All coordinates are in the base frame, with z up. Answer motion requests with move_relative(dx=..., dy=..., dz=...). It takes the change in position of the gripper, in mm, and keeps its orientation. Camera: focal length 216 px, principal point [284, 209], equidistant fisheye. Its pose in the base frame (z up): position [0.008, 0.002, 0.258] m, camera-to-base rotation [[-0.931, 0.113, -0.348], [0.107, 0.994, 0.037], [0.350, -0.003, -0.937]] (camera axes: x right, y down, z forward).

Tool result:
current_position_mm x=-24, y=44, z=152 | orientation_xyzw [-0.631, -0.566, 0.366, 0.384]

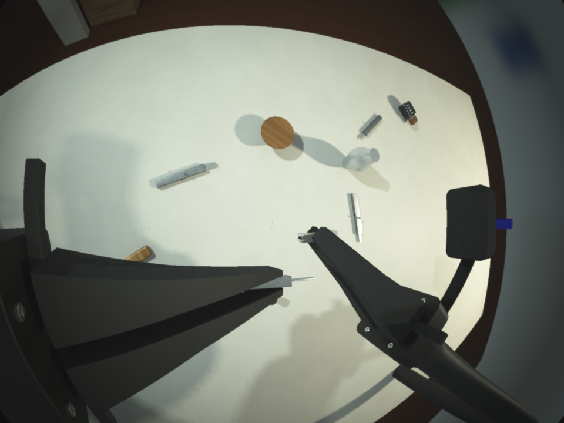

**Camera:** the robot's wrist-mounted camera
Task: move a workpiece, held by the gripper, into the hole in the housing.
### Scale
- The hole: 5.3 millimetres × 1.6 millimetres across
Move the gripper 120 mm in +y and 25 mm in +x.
move_relative(dx=25, dy=120, dz=0)
